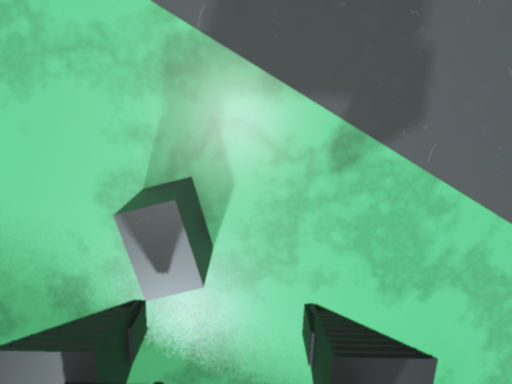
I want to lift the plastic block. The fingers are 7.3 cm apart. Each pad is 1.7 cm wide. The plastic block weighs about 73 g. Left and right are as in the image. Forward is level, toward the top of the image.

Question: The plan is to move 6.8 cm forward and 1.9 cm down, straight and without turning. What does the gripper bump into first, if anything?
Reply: Nothing

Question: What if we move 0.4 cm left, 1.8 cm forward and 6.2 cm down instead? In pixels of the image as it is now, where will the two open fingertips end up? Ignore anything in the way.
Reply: (166, 229) and (284, 232)

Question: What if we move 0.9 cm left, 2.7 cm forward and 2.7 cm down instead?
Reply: (139, 238) and (279, 241)

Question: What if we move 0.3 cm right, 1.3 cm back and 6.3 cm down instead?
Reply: (179, 275) and (293, 277)

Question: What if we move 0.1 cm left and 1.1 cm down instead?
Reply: (150, 302) and (298, 305)
